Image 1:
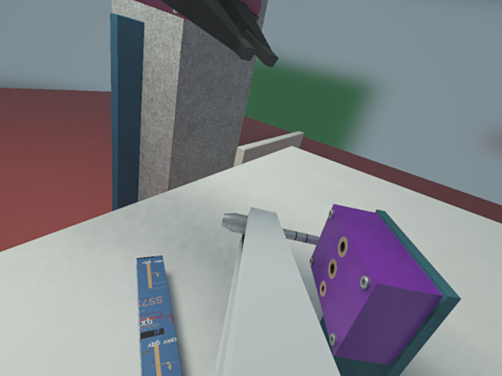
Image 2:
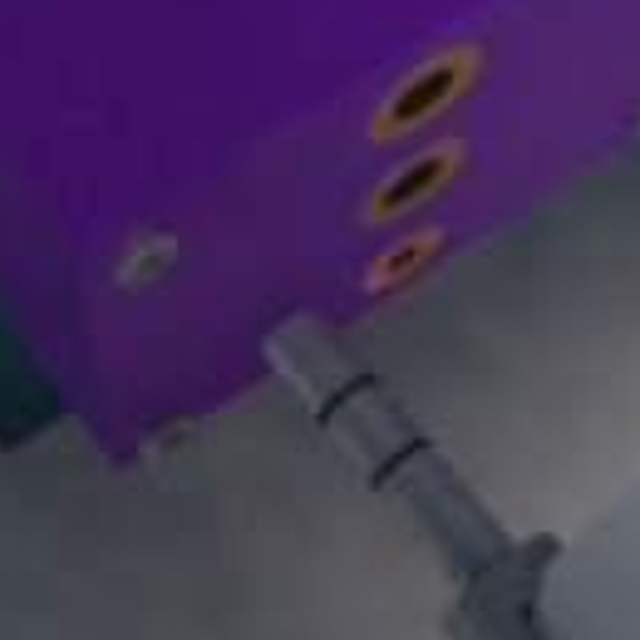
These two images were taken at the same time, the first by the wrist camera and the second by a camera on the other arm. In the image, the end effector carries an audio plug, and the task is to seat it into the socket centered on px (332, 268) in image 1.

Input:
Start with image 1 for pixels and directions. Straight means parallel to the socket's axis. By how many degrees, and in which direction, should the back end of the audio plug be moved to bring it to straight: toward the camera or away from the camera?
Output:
3°, away from the camera

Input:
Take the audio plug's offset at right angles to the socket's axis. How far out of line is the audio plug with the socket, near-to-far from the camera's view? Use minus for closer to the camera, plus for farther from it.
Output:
+12.4 mm
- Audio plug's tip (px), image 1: (318, 241)
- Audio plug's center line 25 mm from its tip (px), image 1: (283, 233)
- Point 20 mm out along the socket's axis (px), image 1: (301, 262)
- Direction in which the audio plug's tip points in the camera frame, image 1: [0.97, 0.23, 0.12]
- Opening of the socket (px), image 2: (412, 182)
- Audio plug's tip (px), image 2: (284, 323)
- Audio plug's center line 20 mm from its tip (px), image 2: (424, 492)
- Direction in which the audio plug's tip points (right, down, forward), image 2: [-0.60, -0.71, 0.37]
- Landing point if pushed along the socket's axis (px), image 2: (241, 267)
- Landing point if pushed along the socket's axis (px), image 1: (327, 242)
